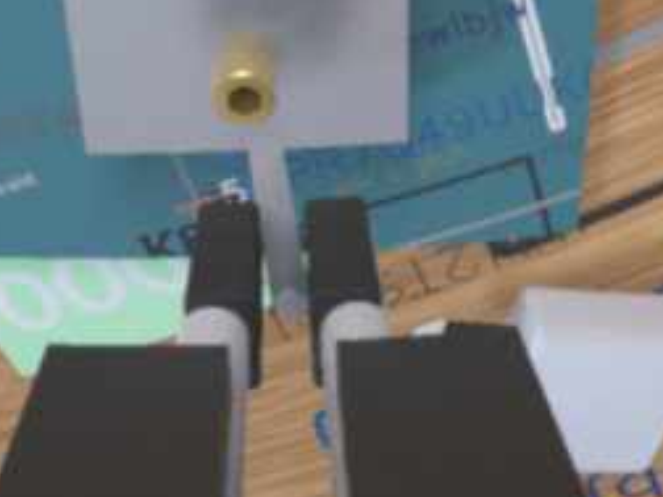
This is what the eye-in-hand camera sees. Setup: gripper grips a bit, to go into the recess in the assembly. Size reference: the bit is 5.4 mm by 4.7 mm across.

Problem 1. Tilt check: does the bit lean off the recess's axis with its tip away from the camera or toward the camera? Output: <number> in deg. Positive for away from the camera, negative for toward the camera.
-1
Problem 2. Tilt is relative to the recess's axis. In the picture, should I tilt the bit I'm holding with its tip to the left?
No
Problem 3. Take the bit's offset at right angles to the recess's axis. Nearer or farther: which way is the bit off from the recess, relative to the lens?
Farther
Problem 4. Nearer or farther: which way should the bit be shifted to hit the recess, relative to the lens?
Nearer
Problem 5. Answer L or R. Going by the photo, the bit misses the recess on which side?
R
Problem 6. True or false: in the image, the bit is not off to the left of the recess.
True
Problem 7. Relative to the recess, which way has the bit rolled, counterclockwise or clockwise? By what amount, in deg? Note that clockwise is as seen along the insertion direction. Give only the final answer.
0 degrees
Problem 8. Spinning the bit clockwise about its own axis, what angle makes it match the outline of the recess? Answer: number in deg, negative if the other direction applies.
0
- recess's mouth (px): (244, 101)
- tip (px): (264, 148)
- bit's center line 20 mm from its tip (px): (279, 233)
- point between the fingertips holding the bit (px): (283, 242)
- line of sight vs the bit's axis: 35 degrees
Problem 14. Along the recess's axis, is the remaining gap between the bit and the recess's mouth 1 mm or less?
no
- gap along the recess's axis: 7.0 mm
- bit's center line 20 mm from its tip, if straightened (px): (264, 232)
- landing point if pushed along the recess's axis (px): (265, 123)
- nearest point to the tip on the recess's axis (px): (243, 126)
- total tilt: 6 degrees
